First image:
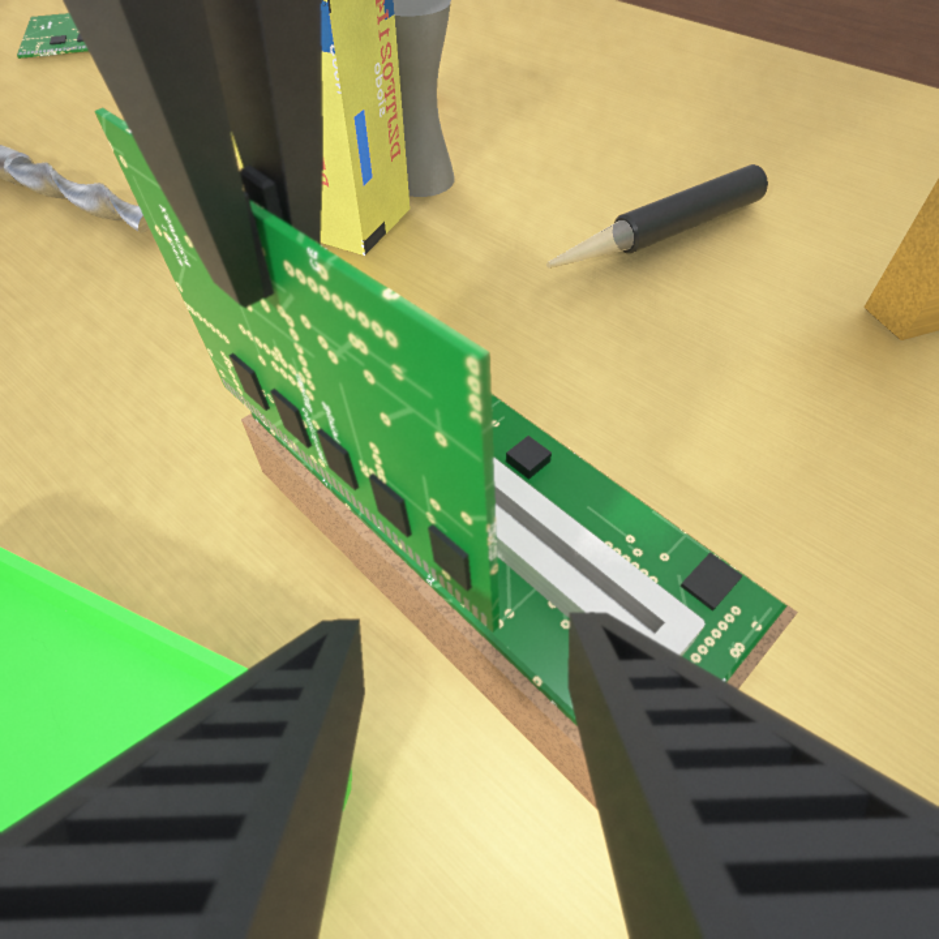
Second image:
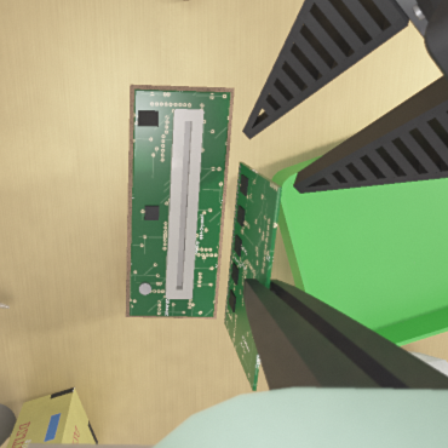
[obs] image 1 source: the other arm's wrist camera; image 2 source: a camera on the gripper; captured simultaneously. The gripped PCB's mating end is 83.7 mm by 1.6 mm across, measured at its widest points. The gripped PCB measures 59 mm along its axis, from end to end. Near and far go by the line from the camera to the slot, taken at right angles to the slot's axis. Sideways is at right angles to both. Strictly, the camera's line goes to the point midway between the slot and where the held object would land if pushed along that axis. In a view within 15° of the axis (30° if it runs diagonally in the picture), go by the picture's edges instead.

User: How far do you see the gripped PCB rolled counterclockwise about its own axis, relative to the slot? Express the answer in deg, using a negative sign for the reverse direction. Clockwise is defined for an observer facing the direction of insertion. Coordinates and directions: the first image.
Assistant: 0
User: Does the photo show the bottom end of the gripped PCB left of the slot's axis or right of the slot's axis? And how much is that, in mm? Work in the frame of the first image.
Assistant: left, 29 mm
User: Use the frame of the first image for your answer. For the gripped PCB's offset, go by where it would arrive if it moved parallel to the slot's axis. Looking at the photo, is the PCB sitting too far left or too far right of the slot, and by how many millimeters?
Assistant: Too far left, 29 mm
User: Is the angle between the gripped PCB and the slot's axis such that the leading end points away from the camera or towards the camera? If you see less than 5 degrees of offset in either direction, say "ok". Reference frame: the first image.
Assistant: ok
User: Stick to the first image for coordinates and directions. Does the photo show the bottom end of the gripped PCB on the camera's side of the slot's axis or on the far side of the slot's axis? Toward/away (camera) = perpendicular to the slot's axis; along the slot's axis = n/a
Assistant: camera's side
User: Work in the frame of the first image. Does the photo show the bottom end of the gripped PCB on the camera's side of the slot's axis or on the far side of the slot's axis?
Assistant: camera's side
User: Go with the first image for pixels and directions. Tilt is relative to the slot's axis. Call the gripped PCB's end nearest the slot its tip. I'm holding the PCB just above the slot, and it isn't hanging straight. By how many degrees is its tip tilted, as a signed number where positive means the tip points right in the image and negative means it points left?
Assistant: 3°
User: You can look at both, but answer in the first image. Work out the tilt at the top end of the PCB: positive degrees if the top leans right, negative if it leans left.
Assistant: -3°
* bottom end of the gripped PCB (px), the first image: (341, 489)
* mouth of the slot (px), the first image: (489, 490)
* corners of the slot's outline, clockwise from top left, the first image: (355, 390), (366, 383), (664, 621), (652, 633)
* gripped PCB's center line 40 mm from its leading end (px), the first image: (285, 323)
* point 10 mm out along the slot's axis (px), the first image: (490, 460)
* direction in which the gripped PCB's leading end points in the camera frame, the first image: [0.05, 0.63, 0.78]
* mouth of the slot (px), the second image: (183, 209)
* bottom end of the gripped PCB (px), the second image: (232, 246)
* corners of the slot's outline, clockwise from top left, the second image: (184, 121), (192, 121), (182, 289), (176, 289)
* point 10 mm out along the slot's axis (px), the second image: (185, 214)
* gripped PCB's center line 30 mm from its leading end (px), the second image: (247, 269)
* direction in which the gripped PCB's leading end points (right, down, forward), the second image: [-0.04, -0.33, 0.94]
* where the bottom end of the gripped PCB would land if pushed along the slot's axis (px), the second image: (229, 242)
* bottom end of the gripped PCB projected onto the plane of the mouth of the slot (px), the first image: (347, 511)
